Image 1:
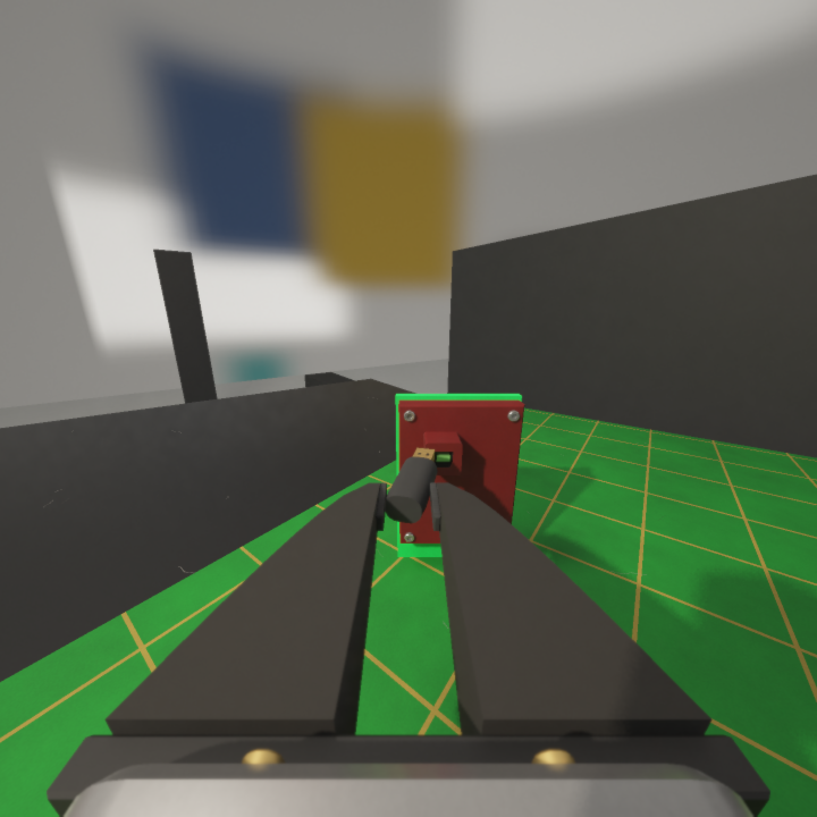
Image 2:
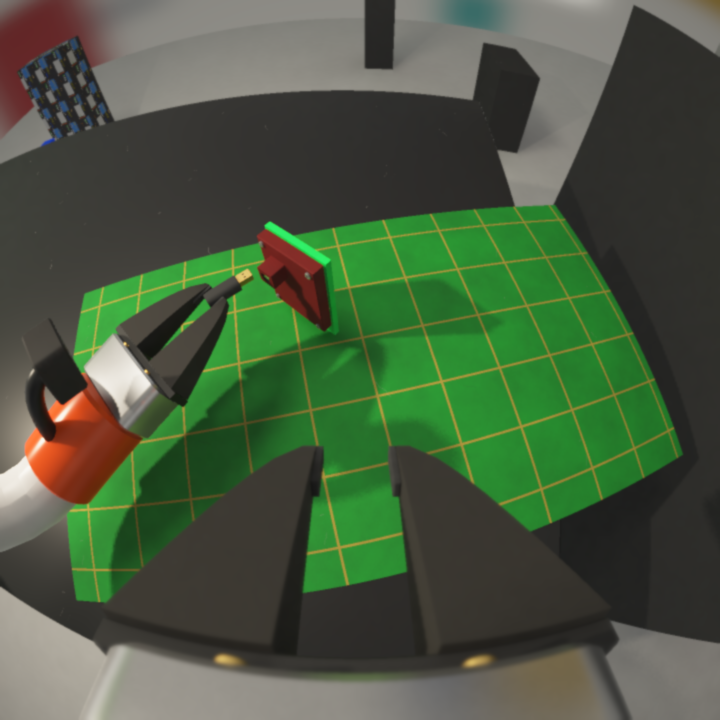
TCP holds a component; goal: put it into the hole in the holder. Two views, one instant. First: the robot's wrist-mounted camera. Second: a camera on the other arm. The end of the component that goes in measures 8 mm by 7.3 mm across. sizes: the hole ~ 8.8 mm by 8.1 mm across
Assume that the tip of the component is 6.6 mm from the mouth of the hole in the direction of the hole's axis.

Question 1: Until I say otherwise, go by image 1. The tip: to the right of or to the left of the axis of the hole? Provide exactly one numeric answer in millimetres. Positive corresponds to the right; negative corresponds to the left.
-7.6
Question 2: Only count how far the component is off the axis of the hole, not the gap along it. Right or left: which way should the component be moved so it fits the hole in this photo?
right
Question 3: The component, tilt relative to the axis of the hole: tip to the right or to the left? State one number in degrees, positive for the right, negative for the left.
13.8
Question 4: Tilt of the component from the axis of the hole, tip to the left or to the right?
right
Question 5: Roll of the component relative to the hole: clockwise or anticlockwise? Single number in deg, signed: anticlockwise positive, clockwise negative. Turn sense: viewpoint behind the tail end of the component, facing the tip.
0.0
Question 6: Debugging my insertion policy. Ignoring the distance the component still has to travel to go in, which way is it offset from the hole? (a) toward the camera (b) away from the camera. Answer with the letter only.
a
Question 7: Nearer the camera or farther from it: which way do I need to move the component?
Farther from it.
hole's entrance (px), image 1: [443, 459]
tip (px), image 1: [425, 455]
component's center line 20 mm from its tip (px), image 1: [416, 478]
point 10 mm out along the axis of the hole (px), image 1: [445, 469]
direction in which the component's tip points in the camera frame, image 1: [0.24, -0.30, 0.92]
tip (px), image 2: [251, 274]
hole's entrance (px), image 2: [265, 278]
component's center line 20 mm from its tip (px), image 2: [229, 287]
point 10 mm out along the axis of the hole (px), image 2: [256, 286]
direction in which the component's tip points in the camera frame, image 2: [0.81, -0.54, 0.22]
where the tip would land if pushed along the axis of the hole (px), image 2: [257, 269]
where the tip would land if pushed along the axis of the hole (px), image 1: [425, 449]
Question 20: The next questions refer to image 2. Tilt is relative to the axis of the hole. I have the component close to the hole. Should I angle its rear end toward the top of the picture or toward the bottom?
Bottom
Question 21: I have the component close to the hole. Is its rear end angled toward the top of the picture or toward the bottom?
Top
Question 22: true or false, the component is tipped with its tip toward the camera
true
